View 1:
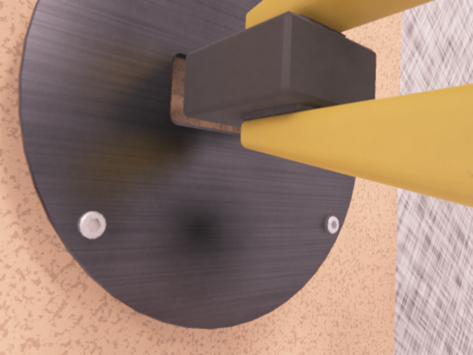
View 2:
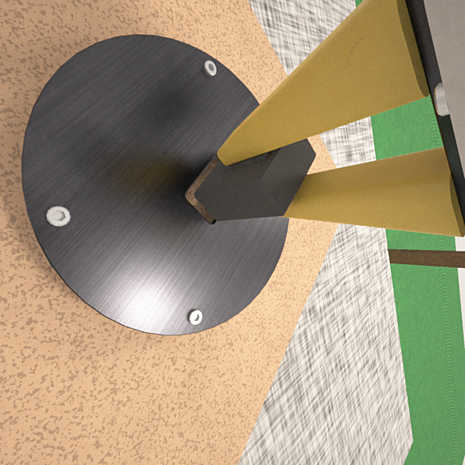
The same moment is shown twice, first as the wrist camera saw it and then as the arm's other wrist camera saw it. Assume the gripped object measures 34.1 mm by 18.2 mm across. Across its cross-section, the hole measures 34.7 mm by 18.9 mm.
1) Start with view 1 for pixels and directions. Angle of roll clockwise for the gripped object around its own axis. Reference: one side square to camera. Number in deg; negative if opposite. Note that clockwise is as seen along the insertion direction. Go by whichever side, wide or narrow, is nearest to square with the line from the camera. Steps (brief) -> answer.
Across its leading end, its midline runs from [228, 122] to [231, 70]
Square to the camera, that would run from [236, 122] to [223, 70]
So it's rolled about 22° clockwise
=> +22
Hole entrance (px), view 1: [221, 99]
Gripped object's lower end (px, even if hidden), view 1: [229, 96]
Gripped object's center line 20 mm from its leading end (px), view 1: [276, 84]
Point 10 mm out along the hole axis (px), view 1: [242, 93]
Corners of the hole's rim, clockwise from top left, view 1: [175, 54], [263, 81], [261, 136], [171, 120]
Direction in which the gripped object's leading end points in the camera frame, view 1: [-0.64, 0.01, 0.77]
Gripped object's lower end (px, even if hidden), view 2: [223, 183]
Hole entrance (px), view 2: [218, 184]
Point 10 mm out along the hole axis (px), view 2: [231, 181]
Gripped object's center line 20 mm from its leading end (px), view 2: [253, 176]
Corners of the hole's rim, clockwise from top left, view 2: [224, 146], [245, 175], [212, 224], [185, 196]
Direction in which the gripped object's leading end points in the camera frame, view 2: [-0.64, 0.02, 0.77]
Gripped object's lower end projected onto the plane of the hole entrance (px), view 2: [218, 185]
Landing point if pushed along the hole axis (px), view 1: [221, 98]
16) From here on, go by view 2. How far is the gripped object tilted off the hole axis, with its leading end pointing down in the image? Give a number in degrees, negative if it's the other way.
0
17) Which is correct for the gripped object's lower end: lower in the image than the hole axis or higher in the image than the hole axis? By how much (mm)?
0.1 mm lower
